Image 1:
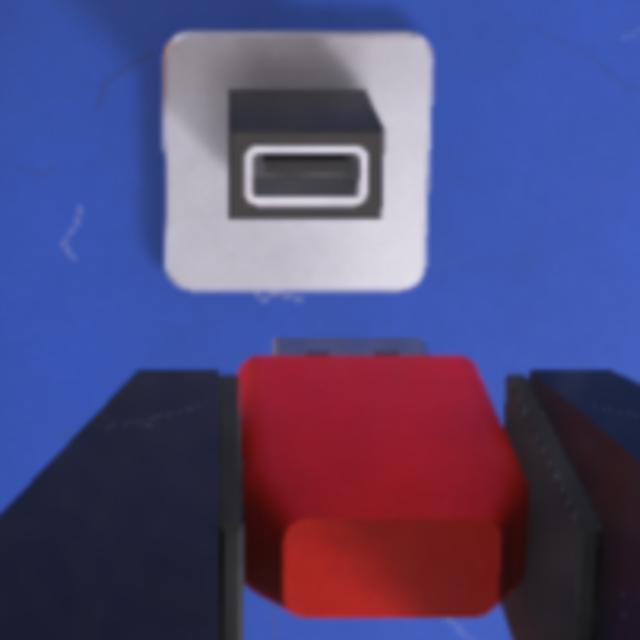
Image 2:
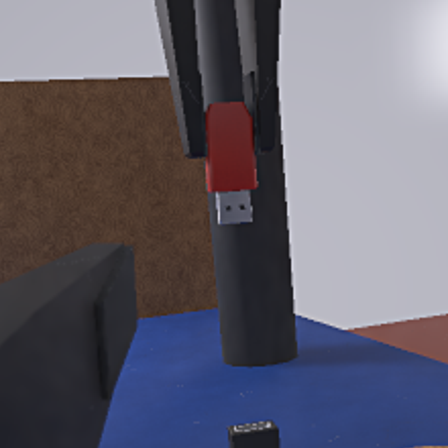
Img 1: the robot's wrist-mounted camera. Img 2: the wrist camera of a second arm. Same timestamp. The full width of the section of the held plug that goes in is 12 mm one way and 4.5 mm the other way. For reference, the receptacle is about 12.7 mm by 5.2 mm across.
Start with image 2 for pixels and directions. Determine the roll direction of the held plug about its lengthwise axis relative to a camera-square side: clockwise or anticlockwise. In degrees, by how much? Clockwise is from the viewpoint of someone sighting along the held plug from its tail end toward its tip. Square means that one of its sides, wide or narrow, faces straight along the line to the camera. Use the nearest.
Hard to tell from this view: somewhere between 1 degree clockwise and 29 degrees anticlockwise. I'd look again from closer, or from another side.

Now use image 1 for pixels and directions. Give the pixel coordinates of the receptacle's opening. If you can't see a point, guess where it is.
[306, 175]

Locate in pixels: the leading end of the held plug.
[347, 363]

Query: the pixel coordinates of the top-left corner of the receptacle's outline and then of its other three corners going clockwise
[252, 153], [361, 153], [359, 197], [251, 197]

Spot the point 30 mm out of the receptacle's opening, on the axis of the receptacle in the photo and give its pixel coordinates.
[318, 230]

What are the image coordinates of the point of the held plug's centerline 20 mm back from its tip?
[364, 442]

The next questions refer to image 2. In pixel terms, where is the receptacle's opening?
[252, 426]

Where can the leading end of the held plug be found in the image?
[235, 223]

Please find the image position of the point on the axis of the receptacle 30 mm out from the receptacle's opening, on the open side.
[246, 351]

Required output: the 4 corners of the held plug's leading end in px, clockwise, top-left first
[218, 224], [250, 221], [252, 222], [220, 224]

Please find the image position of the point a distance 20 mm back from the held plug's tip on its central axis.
[230, 168]

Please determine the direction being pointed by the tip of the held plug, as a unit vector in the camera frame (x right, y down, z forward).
[0.08, 0.99, 0.14]

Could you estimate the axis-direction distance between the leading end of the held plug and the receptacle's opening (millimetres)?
79 mm

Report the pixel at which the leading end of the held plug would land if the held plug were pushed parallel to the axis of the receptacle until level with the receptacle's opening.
[252, 426]

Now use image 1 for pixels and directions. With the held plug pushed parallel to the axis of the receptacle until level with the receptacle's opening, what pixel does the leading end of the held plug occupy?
[306, 177]

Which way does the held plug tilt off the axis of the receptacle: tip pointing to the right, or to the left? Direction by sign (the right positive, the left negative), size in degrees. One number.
0
